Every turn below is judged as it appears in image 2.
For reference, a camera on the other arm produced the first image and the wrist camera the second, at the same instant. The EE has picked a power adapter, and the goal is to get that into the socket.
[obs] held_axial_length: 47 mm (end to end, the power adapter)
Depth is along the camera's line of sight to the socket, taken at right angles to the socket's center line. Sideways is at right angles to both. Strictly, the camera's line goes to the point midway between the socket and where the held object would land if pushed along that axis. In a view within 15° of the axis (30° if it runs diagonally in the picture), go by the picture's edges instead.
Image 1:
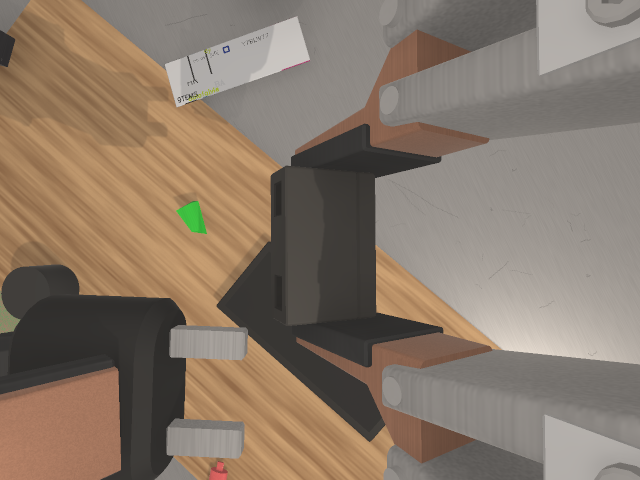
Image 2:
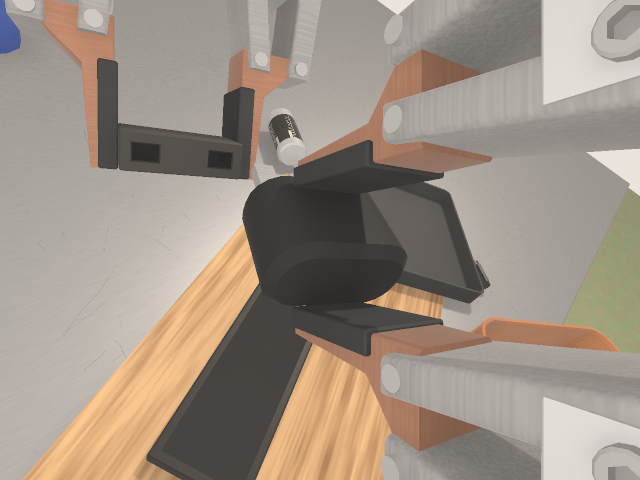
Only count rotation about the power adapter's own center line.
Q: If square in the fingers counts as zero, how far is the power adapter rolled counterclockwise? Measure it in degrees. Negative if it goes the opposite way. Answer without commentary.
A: -2

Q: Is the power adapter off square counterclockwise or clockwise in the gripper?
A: Clockwise
